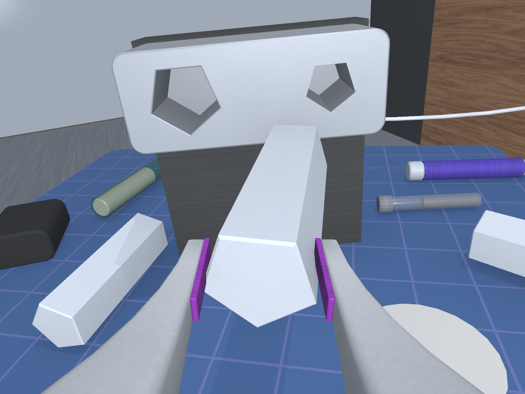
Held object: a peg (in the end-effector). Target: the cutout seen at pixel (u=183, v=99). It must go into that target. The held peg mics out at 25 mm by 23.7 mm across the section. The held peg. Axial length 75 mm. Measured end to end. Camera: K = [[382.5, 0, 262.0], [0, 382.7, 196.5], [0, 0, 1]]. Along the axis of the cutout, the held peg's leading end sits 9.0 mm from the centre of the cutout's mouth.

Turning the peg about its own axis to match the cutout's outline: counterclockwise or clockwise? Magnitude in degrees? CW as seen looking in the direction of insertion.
counterclockwise, 5°

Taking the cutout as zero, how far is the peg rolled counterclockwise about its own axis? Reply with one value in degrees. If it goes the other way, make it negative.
-5

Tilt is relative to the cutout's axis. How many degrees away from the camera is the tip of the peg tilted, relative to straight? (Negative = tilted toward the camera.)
-3°

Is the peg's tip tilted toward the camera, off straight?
Yes.

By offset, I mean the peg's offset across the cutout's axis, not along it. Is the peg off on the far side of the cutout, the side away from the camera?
Yes

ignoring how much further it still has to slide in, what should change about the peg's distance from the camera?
make it closer

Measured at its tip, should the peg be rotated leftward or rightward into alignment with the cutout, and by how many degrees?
Leftward, 11°

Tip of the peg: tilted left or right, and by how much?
Right by 11°
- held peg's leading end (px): (294, 152)
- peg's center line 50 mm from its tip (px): (274, 220)
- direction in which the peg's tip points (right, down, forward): [0.18, -0.46, 0.87]
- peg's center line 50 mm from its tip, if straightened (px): (312, 219)
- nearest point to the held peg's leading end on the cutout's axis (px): (179, 105)
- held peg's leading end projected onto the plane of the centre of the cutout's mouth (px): (292, 144)
